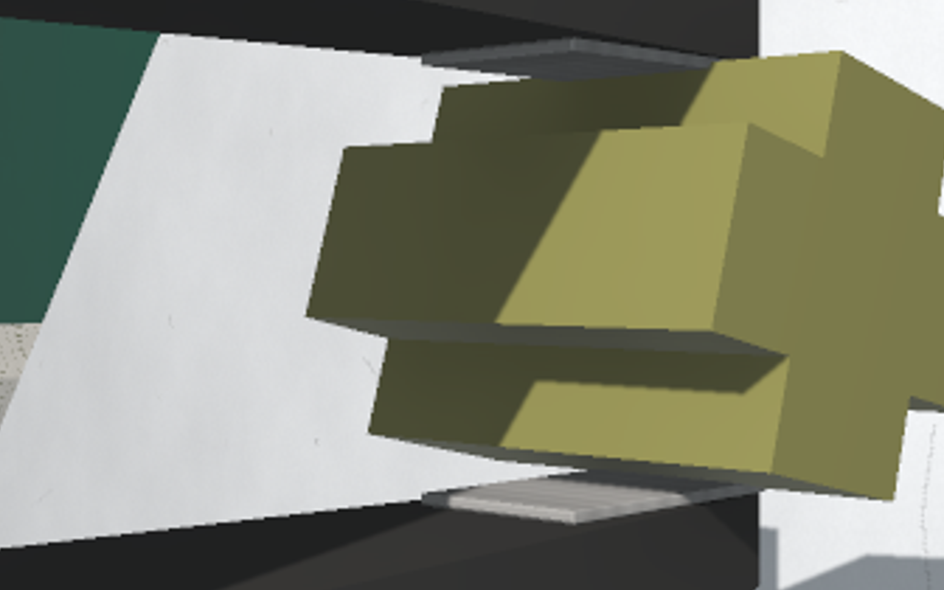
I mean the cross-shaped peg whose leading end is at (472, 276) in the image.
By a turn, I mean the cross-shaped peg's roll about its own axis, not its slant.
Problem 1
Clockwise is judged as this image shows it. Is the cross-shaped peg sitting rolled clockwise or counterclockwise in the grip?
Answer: clockwise

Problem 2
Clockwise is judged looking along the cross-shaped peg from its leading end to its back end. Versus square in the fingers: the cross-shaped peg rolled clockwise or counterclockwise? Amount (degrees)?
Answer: counterclockwise, 15°

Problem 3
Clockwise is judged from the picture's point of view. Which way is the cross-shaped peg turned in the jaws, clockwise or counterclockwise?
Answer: clockwise
